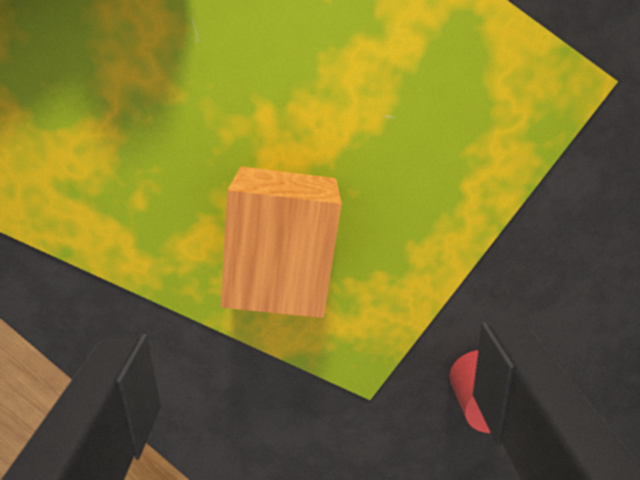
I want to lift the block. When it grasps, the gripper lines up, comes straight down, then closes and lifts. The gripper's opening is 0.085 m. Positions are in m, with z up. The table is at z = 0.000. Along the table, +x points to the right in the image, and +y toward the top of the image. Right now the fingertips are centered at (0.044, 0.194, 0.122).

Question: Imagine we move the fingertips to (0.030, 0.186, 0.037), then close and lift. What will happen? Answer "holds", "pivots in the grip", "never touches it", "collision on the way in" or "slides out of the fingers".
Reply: holds

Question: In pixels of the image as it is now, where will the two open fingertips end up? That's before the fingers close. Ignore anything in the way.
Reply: (182, 261) and (374, 255)
